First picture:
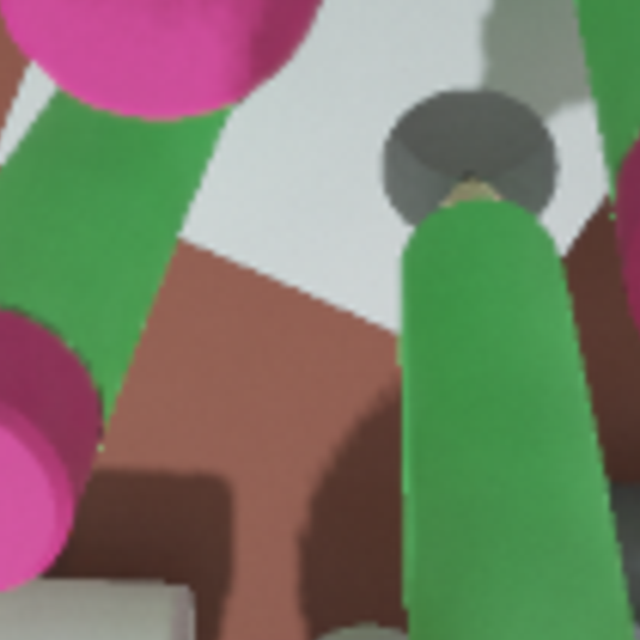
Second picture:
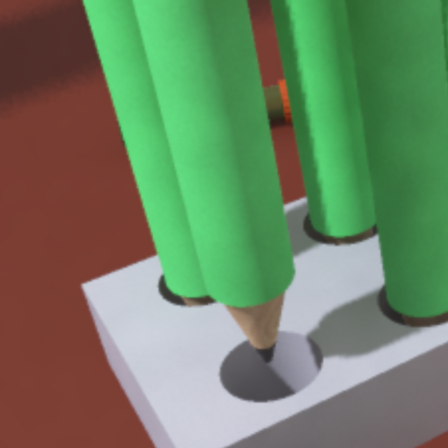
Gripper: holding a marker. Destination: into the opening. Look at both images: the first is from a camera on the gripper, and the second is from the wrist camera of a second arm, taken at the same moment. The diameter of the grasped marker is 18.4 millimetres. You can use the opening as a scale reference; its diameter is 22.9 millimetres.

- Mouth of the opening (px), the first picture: (469, 169)
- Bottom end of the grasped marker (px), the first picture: (469, 179)
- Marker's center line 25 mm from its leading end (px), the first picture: (480, 273)
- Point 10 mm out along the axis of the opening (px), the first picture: (468, 200)
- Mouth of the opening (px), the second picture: (271, 365)
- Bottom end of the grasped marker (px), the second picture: (268, 359)
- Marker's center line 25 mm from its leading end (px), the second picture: (249, 273)
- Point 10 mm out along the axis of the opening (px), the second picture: (263, 330)
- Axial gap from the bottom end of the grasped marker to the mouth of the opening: 2 mm
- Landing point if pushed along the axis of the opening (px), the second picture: (269, 366)
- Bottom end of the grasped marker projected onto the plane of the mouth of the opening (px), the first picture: (469, 172)
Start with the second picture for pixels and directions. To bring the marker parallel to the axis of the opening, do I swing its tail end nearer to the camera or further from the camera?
Further
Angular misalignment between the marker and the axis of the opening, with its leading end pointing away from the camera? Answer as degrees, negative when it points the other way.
4
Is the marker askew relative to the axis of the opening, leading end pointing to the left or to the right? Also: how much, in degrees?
Left, 1°
